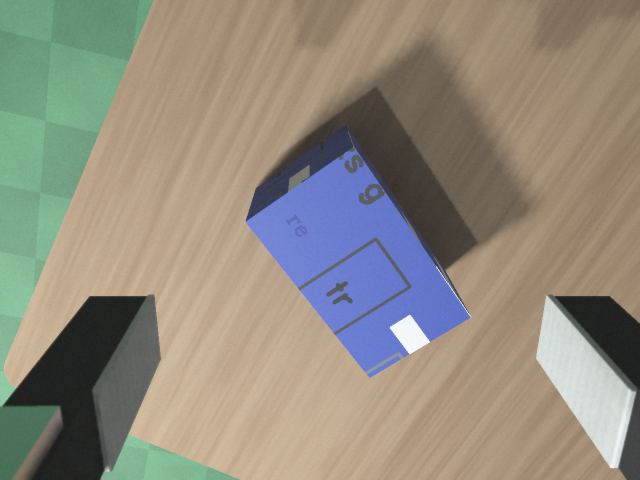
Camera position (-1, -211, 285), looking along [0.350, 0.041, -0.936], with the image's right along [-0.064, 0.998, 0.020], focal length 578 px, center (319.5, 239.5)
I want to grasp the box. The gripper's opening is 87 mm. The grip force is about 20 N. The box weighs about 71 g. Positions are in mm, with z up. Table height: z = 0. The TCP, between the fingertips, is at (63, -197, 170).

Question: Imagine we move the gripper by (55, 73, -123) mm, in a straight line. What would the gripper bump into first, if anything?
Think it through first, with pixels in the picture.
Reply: Path of the gripper's tip: (350, 326) to (478, 306)
Height above the table: 170 mm to 46 mm
After 146 mm, a finger hits the box at (376, 323).
Answer: The box

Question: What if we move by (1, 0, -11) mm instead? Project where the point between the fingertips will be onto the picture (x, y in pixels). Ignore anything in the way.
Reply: (347, 306)

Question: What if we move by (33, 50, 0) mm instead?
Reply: (538, 452)

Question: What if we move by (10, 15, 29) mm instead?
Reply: (438, 455)

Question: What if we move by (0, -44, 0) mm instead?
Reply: (155, 317)

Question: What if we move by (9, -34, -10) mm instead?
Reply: (207, 334)

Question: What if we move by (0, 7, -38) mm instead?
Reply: (366, 263)

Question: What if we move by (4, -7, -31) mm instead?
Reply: (318, 282)

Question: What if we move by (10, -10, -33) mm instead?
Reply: (305, 298)
